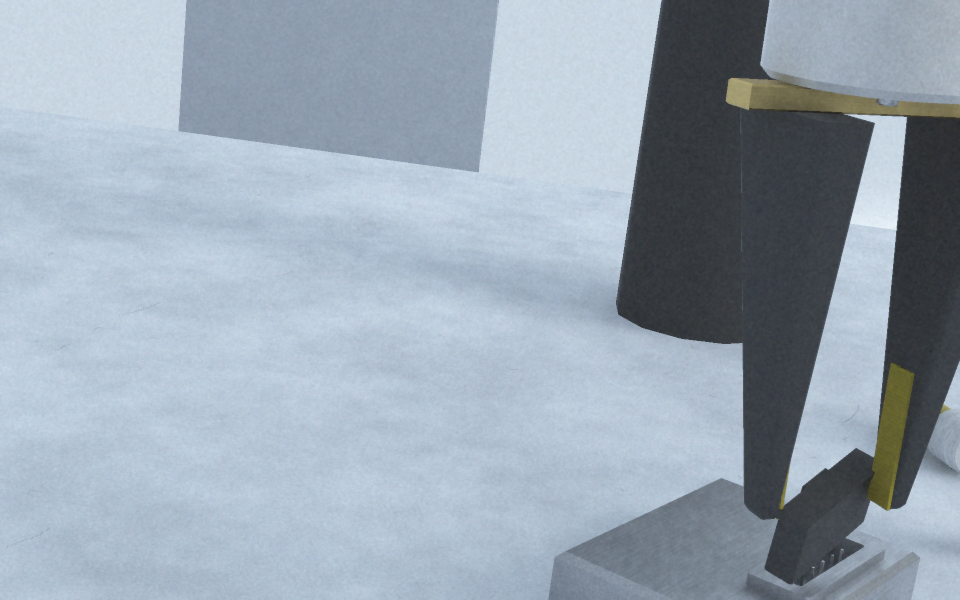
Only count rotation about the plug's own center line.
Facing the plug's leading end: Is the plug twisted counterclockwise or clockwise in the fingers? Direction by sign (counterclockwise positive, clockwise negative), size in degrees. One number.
-29

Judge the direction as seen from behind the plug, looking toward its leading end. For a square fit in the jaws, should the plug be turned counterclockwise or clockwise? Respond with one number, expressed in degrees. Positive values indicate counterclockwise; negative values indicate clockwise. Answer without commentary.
-29
